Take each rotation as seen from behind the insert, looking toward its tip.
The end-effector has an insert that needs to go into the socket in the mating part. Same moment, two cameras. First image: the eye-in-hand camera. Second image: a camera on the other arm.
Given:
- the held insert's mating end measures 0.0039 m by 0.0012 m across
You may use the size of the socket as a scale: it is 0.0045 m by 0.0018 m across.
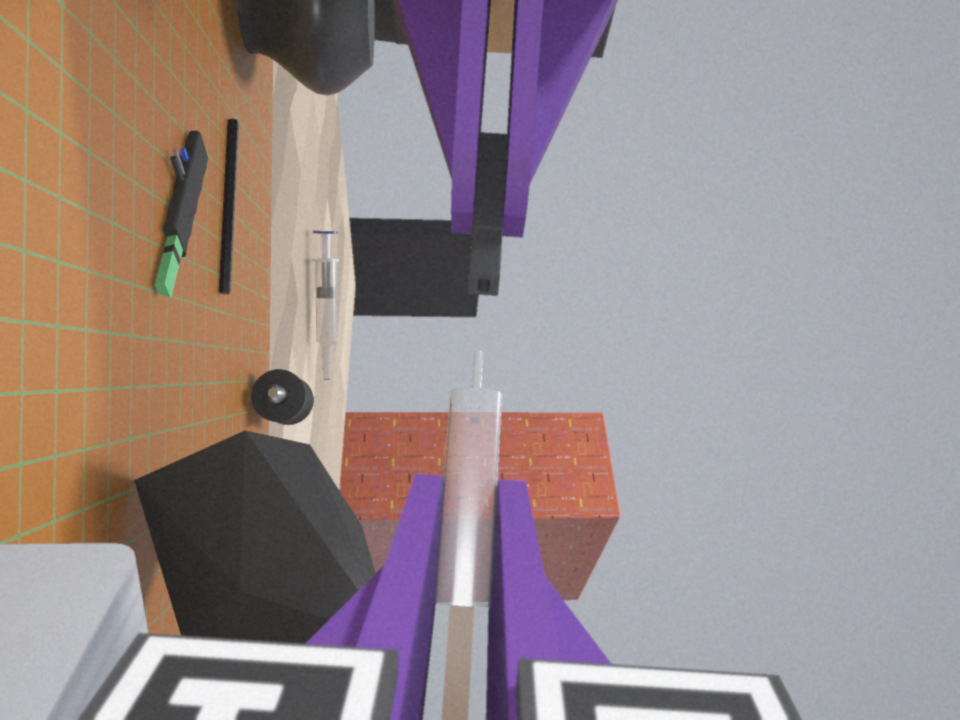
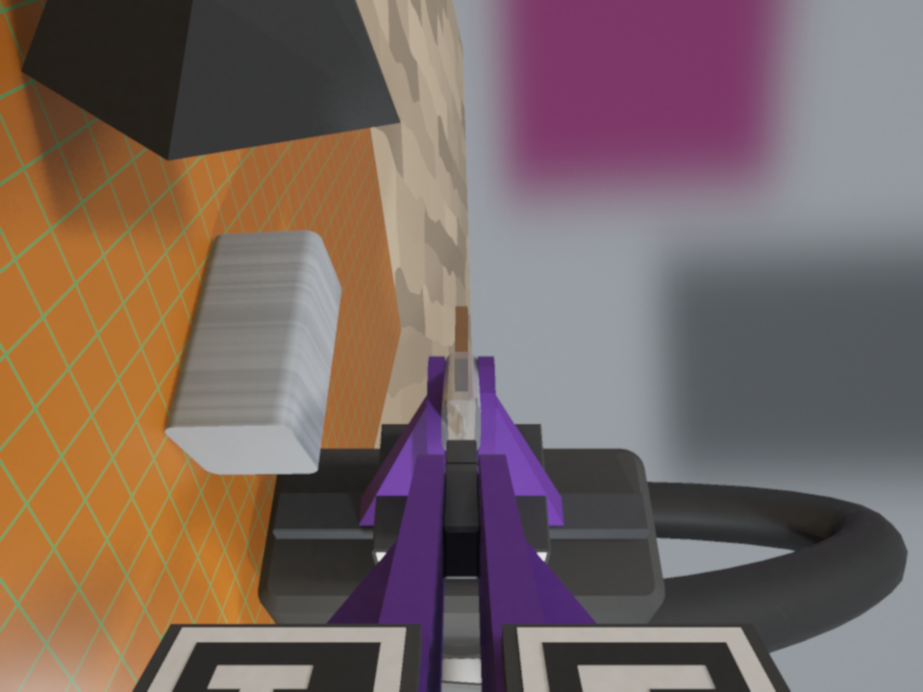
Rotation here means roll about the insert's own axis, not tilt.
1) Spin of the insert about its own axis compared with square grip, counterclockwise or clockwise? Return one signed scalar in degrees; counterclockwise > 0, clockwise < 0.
0
